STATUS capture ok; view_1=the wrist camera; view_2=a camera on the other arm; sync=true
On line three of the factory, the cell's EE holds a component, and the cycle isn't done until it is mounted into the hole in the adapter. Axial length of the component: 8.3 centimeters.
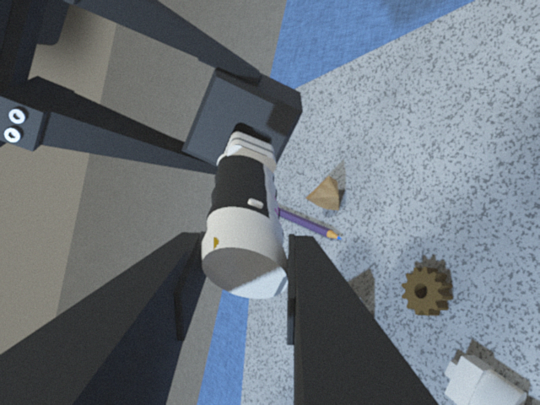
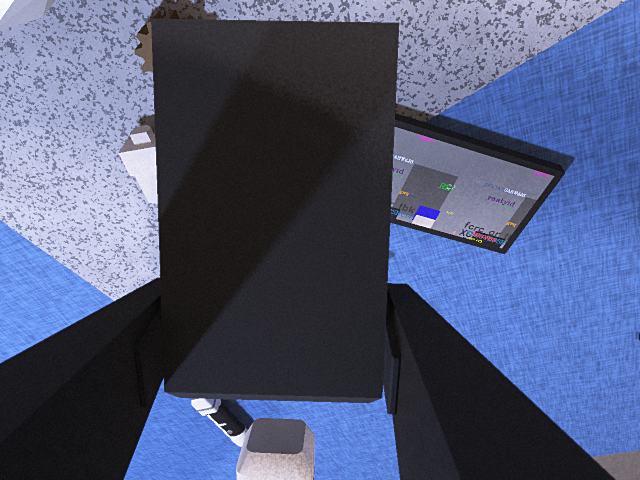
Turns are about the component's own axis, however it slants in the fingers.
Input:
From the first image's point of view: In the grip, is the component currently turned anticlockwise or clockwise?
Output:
Clockwise
